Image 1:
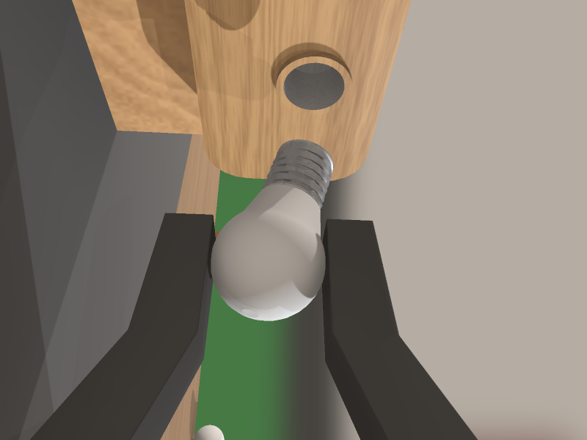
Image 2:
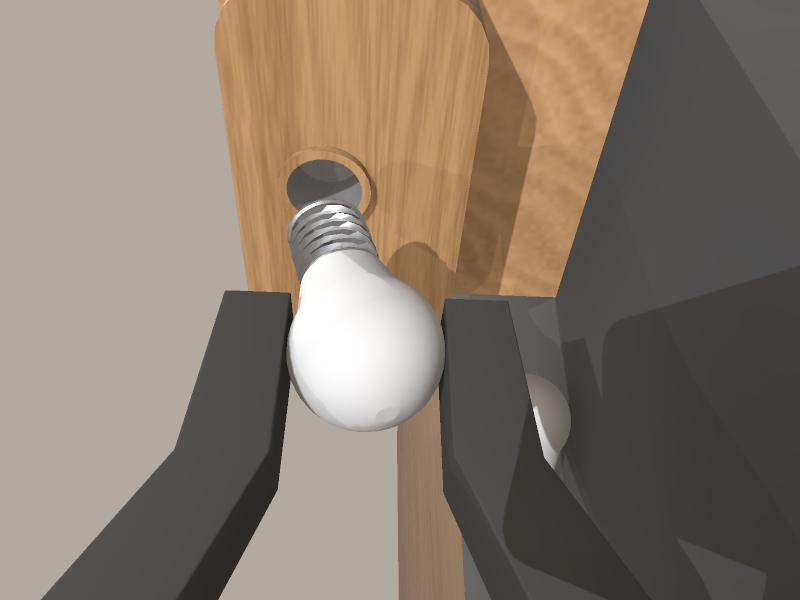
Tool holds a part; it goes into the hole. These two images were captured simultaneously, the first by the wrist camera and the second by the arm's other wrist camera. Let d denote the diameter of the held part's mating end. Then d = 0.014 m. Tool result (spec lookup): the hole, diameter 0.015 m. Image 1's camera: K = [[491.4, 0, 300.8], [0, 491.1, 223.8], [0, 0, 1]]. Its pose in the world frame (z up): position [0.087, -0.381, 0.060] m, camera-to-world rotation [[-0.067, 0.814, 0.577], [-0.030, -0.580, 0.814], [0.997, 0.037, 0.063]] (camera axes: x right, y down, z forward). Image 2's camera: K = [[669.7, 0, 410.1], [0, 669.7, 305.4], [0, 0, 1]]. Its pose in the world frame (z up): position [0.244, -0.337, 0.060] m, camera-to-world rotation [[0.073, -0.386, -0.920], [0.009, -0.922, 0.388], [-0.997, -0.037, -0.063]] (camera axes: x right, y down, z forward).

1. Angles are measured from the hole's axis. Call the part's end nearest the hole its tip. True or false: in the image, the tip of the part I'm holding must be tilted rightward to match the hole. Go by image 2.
True
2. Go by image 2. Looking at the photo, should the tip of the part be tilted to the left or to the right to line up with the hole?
To the right.
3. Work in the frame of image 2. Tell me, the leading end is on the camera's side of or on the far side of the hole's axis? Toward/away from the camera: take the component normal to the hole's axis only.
camera's side
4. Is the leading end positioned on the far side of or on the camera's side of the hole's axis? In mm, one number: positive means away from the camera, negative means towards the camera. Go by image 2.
-5.5
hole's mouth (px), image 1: (314, 87)
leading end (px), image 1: (305, 159)
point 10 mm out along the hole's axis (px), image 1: (314, 117)
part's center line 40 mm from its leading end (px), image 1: (250, 311)
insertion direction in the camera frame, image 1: [0.00, -0.84, 0.54]
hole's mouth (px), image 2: (324, 191)
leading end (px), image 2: (325, 228)
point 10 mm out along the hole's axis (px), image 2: (320, 222)
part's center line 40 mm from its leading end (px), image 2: (386, 412)
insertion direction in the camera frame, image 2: [-0.02, -0.71, 0.70]
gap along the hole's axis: 18.4 mm
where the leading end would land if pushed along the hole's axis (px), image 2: (332, 169)
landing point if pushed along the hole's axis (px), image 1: (305, 103)
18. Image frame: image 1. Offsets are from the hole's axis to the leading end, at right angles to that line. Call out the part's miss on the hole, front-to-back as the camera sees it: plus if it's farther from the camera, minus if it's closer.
+5.2 mm
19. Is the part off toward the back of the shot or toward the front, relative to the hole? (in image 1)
Toward the back
